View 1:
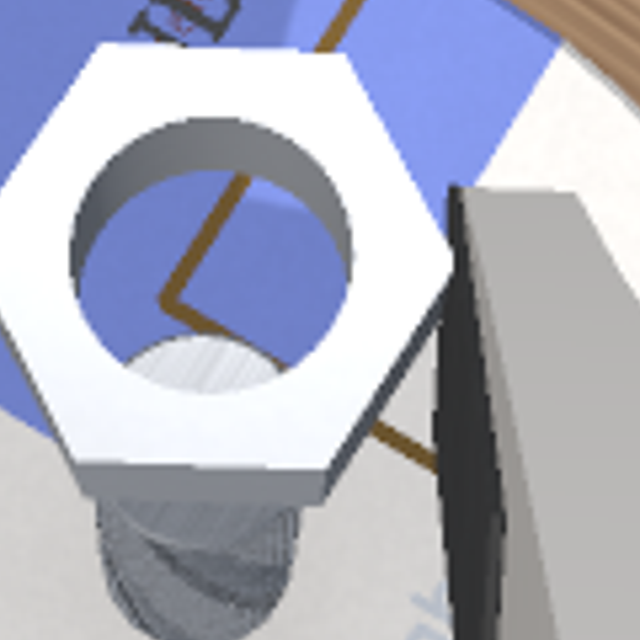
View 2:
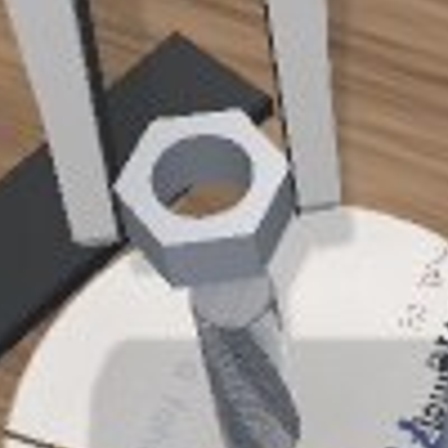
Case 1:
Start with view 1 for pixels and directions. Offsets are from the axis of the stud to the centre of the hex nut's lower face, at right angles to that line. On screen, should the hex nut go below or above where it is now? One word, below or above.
below
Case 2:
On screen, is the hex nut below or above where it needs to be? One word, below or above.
above
